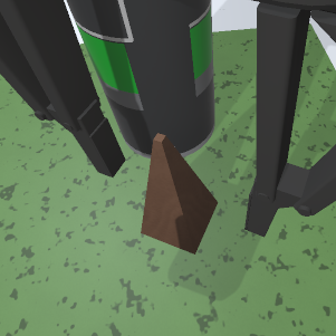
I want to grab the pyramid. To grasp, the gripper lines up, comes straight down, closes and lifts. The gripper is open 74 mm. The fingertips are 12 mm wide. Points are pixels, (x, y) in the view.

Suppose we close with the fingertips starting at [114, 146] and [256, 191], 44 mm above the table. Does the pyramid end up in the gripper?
Yes
